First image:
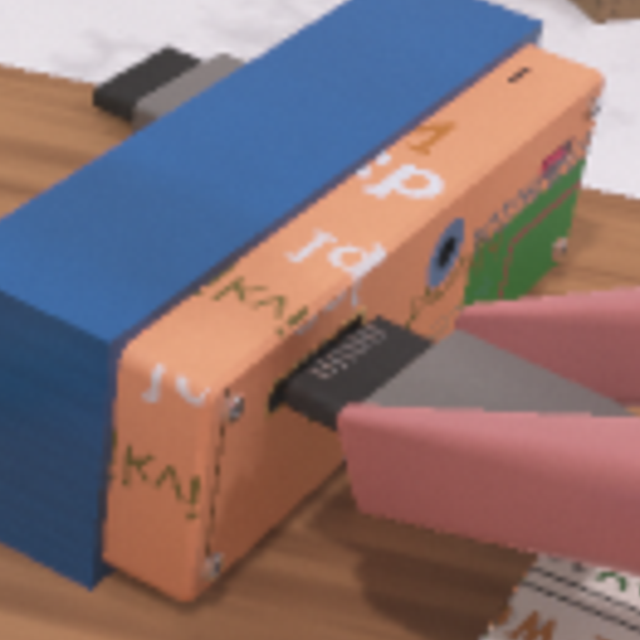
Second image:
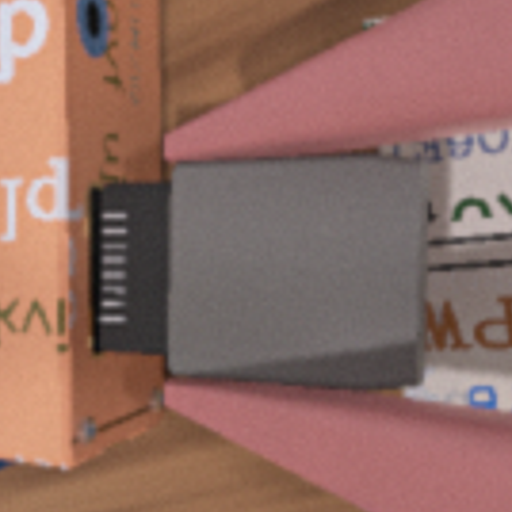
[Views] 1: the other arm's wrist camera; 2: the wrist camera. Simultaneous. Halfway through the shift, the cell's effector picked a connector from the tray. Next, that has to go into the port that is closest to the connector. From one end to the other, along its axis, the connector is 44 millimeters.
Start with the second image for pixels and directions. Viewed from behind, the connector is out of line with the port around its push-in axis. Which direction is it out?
Clockwise
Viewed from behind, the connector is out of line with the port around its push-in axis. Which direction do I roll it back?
Counterclockwise
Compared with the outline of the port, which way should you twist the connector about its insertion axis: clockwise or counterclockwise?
Twist it counterclockwise.
